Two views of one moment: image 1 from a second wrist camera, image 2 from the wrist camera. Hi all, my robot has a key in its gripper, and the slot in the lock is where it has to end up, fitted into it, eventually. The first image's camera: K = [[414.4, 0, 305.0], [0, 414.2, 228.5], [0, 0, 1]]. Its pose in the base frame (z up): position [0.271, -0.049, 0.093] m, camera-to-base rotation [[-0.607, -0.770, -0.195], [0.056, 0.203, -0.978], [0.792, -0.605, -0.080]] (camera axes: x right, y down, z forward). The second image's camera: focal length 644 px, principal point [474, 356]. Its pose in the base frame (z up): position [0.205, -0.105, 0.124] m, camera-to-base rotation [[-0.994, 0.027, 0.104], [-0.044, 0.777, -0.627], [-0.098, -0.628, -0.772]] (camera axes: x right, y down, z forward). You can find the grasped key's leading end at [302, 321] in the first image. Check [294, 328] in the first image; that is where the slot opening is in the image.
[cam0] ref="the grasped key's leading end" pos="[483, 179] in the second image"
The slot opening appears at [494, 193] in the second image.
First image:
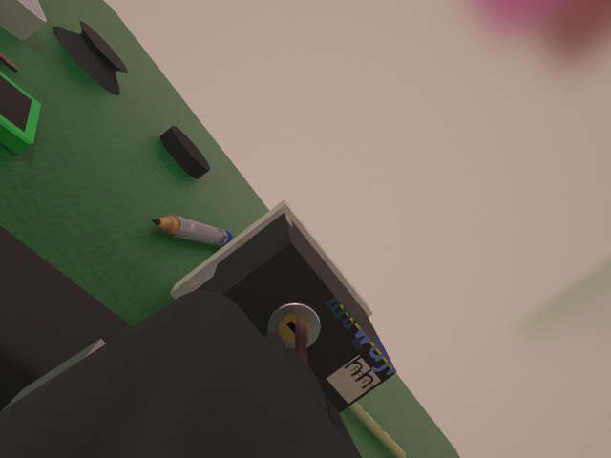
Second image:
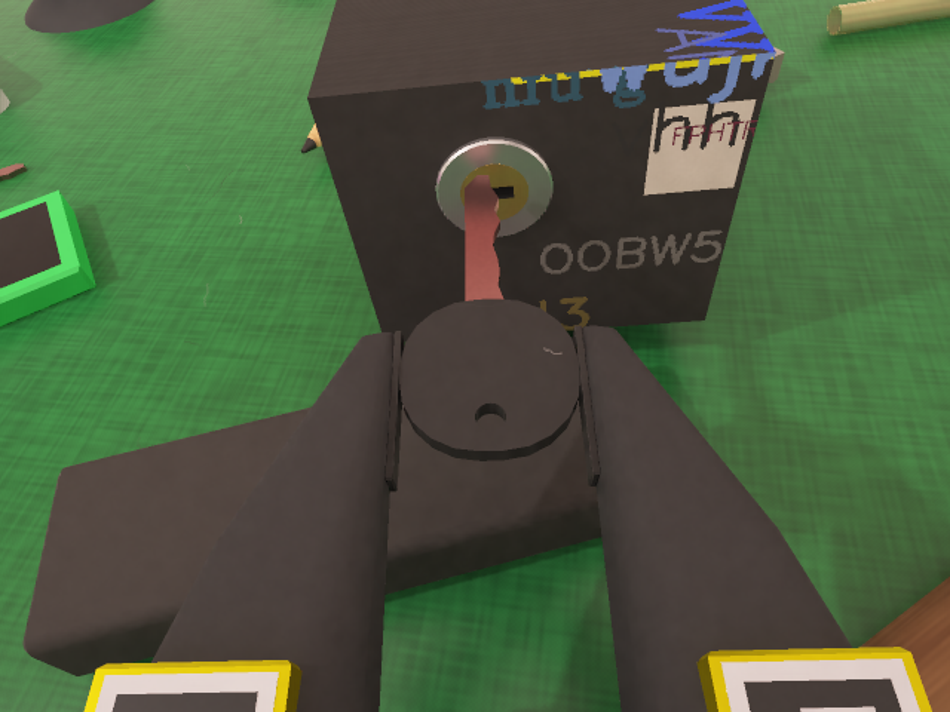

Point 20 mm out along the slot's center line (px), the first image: [297, 356]
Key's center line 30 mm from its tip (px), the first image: [302, 369]
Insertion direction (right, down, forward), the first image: [-0.09, -0.24, 0.97]
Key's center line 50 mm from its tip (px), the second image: [491, 447]
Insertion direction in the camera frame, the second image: [-0.01, -0.77, 0.63]
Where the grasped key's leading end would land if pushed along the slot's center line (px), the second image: [482, 170]
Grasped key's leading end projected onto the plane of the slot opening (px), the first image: [301, 318]

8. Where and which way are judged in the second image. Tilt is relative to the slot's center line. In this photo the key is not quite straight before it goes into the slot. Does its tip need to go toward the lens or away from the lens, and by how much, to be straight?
Away from the lens, 6°

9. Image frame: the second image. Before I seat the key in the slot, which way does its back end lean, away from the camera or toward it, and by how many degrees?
Away from the camera, by 6 degrees.

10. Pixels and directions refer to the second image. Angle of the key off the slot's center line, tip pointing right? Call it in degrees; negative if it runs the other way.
0

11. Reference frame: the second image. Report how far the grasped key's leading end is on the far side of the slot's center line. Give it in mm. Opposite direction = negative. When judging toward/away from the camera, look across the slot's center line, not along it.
-5

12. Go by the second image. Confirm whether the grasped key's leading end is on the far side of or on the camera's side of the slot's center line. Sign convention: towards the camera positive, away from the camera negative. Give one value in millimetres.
5

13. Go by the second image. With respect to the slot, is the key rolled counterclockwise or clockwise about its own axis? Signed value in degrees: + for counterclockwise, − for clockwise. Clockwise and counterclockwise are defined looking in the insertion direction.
-4

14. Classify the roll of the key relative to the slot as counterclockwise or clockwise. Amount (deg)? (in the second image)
Clockwise, 4°

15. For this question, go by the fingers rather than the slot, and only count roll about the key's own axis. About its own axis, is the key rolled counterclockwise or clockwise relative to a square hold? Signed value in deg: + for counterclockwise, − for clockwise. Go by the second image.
0
